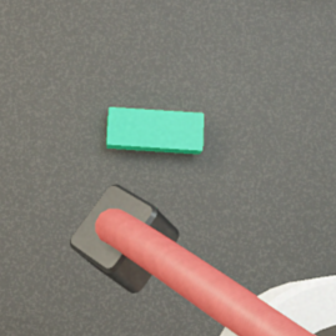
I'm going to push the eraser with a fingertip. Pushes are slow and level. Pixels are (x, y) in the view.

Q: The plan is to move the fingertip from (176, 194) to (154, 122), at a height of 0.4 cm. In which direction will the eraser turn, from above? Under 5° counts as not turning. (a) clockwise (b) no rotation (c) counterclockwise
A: c
